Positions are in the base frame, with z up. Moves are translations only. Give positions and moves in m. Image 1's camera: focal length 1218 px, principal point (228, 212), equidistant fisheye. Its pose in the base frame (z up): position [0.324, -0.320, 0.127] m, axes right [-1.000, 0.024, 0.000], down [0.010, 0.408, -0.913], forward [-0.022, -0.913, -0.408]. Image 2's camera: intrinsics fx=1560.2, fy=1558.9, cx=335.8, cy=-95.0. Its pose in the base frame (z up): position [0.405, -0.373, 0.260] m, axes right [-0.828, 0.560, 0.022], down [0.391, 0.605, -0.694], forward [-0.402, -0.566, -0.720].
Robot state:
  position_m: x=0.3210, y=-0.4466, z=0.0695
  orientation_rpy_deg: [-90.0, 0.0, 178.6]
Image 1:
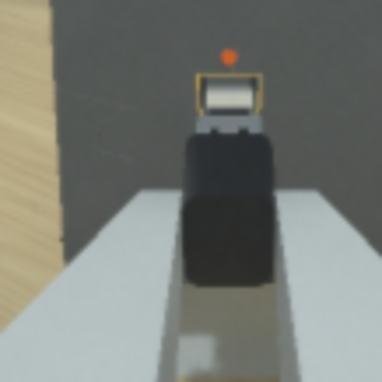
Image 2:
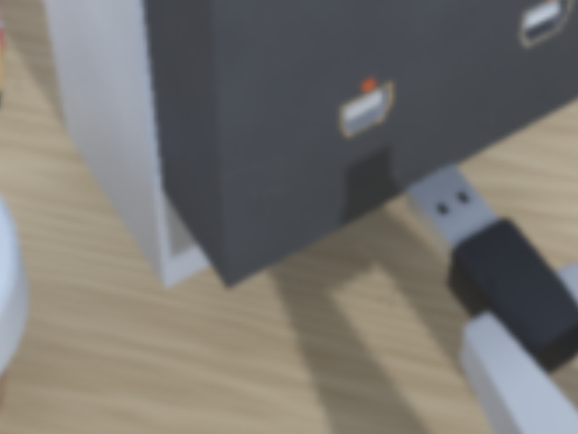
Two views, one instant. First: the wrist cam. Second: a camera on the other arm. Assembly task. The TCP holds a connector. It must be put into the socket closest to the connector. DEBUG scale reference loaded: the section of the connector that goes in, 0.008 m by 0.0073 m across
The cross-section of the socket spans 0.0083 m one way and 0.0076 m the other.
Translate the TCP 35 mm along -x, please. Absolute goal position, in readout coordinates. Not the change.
x=0.2860, y=-0.4466, z=0.0695
